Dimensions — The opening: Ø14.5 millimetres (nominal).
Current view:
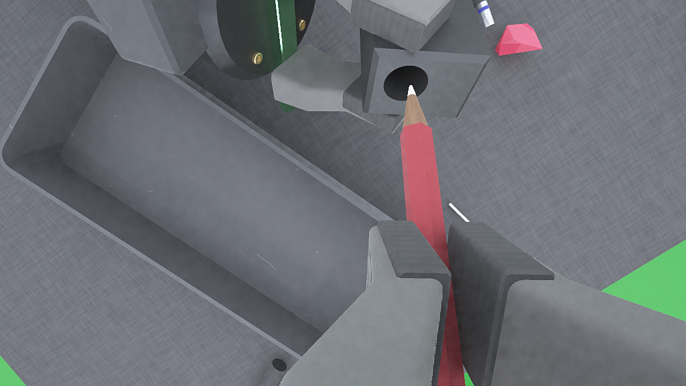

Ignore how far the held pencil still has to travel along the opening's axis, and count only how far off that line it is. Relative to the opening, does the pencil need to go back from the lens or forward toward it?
Back from the lens, 4 mm.
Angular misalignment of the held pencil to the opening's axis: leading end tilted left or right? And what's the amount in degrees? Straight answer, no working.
2° right
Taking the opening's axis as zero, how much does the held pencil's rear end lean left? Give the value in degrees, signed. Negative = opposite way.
2
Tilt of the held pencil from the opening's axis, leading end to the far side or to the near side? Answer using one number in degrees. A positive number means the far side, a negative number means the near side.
-5
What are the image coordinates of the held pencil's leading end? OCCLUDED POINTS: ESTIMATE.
(410, 86)
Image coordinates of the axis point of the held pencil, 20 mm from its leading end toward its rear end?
(416, 141)
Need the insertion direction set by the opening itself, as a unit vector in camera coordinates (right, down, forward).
[0.00, -0.87, 0.50]
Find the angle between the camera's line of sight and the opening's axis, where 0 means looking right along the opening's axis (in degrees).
42
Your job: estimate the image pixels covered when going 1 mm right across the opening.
3.1
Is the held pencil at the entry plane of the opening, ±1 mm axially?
no
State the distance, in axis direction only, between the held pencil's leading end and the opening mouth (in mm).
6
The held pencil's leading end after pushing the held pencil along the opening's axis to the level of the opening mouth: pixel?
(408, 72)
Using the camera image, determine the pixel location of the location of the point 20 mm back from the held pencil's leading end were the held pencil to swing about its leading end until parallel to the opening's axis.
(418, 137)
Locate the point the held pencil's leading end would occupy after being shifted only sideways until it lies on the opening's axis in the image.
(407, 97)
